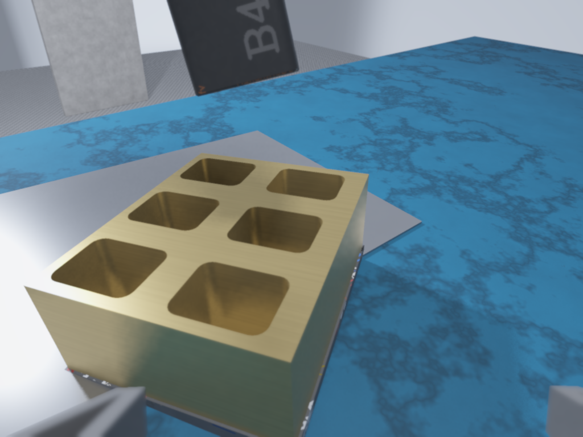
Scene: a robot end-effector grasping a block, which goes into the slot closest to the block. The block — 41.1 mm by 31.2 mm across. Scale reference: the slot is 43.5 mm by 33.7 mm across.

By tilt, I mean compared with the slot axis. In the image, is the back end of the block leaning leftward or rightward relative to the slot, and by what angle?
Leftward, 11°
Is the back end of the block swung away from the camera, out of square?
Yes
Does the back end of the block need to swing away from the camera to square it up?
No
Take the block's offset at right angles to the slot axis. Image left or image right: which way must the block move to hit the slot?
Image right
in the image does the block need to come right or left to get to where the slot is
right
